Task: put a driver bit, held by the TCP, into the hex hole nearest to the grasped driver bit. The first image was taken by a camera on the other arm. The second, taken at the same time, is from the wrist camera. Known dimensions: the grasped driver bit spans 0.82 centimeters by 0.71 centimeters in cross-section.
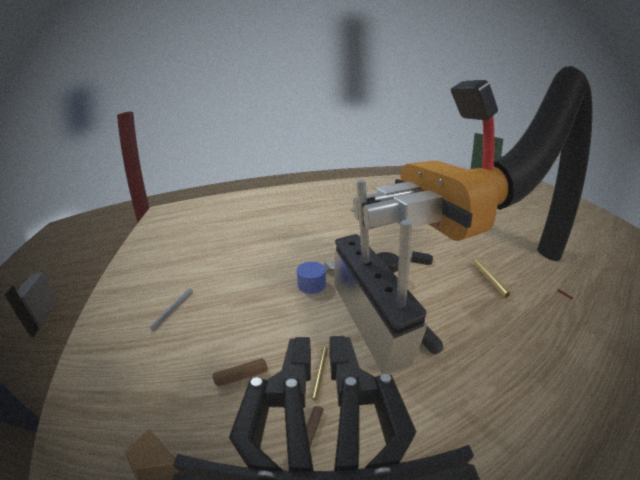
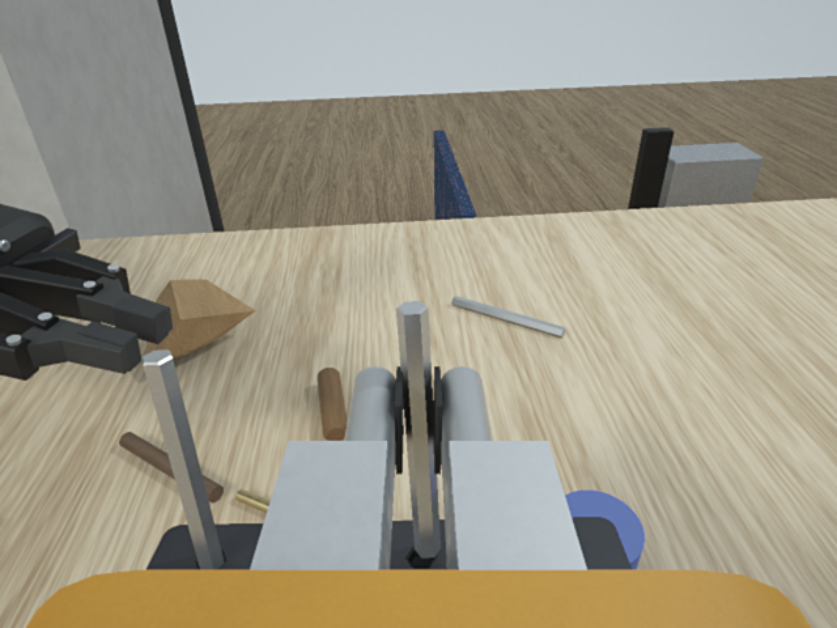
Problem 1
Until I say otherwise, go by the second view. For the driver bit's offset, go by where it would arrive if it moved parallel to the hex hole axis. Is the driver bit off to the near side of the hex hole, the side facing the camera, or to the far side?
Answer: far
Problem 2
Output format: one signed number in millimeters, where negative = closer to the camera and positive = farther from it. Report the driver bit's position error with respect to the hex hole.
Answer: 1.7
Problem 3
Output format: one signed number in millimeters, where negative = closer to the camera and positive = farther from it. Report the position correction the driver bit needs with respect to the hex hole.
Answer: -1.7
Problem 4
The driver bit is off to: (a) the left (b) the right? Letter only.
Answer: b
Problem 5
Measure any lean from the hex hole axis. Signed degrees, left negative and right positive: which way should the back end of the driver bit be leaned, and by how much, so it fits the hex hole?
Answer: +2°
